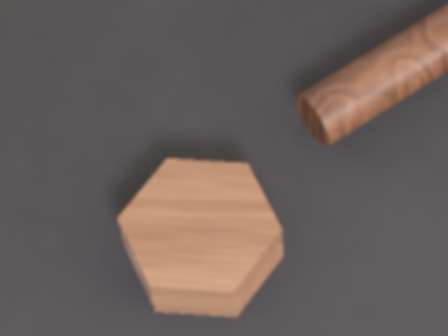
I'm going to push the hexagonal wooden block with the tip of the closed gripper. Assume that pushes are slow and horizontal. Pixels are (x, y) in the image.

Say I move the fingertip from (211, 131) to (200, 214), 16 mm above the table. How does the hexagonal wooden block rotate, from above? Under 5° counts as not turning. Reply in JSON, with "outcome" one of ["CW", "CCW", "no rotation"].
{"outcome": "no rotation"}
